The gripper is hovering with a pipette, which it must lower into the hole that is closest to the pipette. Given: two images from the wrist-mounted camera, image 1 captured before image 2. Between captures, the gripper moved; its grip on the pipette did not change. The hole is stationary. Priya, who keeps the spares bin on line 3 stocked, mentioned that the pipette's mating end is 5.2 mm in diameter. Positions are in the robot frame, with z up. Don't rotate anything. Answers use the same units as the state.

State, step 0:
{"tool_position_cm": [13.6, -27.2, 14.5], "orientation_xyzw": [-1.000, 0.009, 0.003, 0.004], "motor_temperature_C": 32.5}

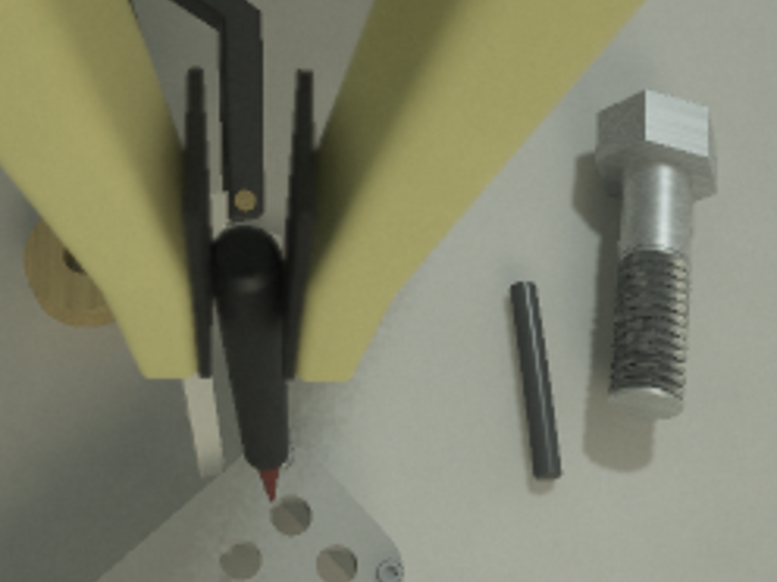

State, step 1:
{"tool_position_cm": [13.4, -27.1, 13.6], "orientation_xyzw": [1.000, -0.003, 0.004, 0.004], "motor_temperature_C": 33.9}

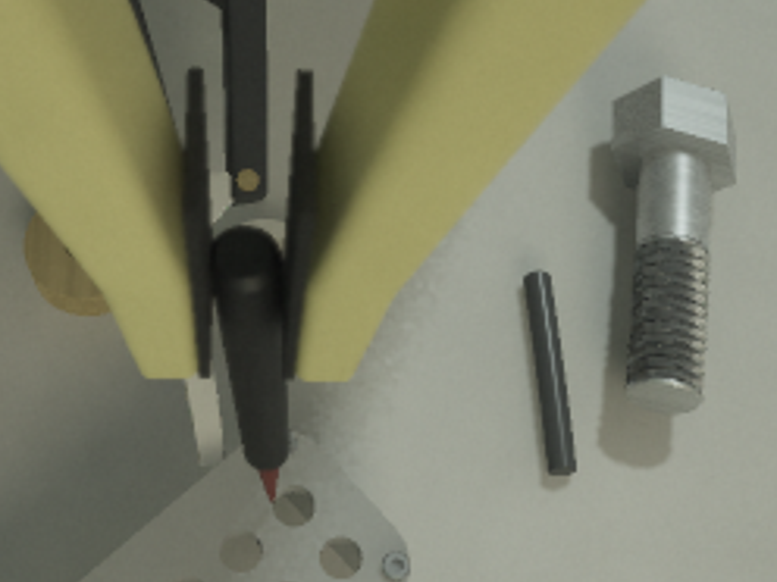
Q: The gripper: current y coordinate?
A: -27.1 cm
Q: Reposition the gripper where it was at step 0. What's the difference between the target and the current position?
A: [0.2, -0.1, 0.9]
